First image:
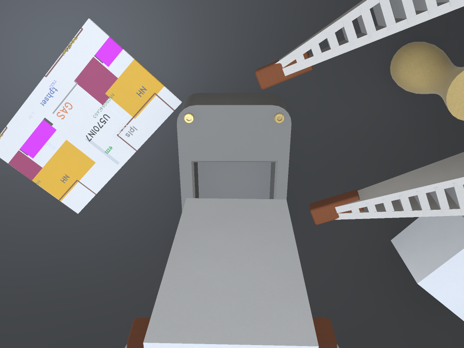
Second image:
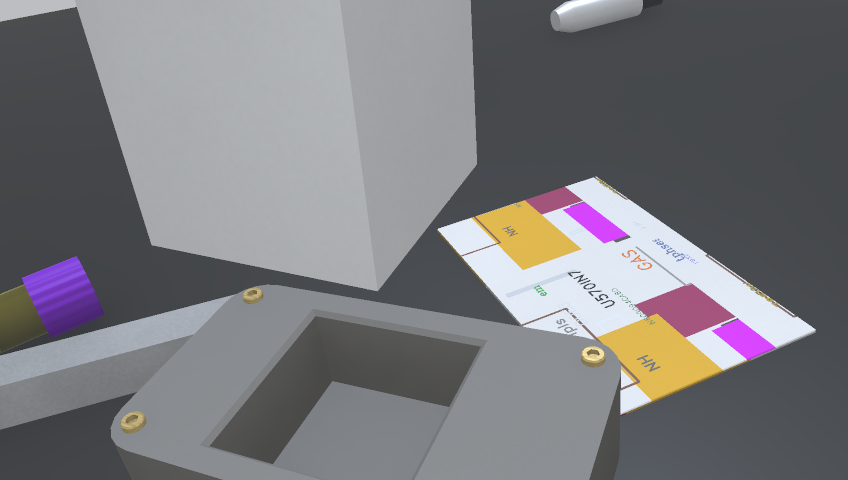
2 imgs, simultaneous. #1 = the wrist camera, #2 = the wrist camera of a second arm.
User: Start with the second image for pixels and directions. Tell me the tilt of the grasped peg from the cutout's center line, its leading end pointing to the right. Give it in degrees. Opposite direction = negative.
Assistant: -3
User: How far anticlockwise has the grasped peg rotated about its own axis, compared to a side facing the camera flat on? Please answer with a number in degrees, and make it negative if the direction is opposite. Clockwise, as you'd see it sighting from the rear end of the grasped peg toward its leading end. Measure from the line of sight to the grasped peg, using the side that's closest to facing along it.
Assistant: -34
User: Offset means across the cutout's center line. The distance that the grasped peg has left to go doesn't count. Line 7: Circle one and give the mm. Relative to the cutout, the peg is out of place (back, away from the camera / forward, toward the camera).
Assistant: Forward, toward the camera, 2.5 mm
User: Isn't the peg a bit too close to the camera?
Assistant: Yes
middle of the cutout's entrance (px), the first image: [234, 199]
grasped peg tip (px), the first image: [235, 241]
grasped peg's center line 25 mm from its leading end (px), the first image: [234, 283]
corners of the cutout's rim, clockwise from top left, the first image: [193, 163], [275, 163], [272, 232], [196, 232]
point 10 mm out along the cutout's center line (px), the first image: [234, 209]
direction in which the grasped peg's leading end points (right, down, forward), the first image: [0.03, -0.38, 0.92]
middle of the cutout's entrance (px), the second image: [350, 390]
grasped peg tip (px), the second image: [324, 202]
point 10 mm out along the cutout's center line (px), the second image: [340, 348]
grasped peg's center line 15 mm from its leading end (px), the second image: [309, 110]
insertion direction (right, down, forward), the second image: [0.13, 0.83, 0.54]
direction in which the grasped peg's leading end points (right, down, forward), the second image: [0.07, 0.84, 0.53]
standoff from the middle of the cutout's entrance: 40.6 mm
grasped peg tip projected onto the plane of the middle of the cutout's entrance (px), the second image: [368, 395]
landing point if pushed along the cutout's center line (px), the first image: [235, 191]
